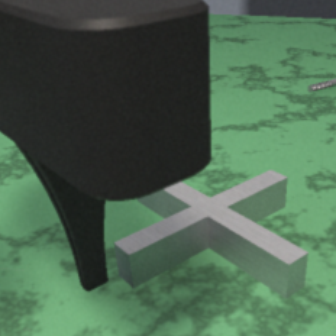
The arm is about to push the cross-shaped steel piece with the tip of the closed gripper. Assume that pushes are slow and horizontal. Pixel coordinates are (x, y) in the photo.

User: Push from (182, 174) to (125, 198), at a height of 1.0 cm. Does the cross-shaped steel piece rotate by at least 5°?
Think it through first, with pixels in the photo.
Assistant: In the photo, it goes mostly left.
The center of mass is at (209, 222).
The push's line passes above the center of mass.
Pushing left, above the center of mass, turns it counterclockwise.
Answer: Yes.
